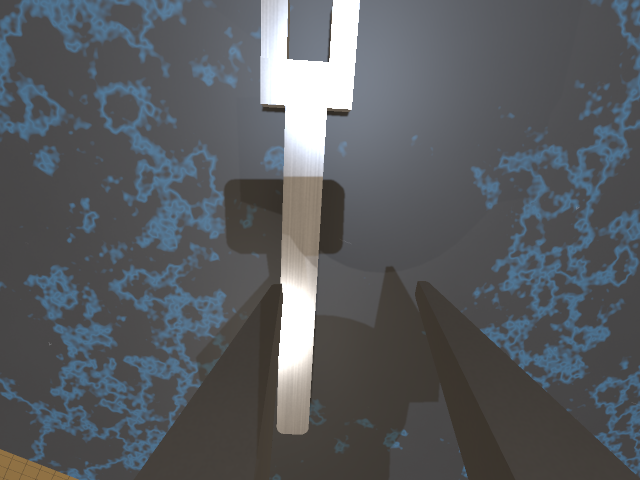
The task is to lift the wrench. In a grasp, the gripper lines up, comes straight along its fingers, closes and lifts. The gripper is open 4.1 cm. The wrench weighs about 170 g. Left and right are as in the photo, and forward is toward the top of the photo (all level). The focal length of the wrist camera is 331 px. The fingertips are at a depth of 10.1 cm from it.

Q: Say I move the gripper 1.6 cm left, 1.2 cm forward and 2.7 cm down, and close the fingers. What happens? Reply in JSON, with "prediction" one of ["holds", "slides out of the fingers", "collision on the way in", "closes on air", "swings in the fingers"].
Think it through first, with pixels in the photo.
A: Open fingertips: [245, 230] and [355, 228]
Their height above the table: 0.6 cm
Way in: clear.
The fingers overlap it by 0.4 cm from their tips.
Width at the pads: 1.3 cm
Once gripped, the pads press on it head-on.
Weight: about 170 g
Center of mass: [301, 230]
The pads can hold that.
Answer: {"prediction": "holds"}

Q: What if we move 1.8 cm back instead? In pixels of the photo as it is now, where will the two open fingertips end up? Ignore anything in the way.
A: [284, 342] and [411, 340]

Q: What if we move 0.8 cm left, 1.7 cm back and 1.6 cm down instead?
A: [267, 314] and [378, 312]
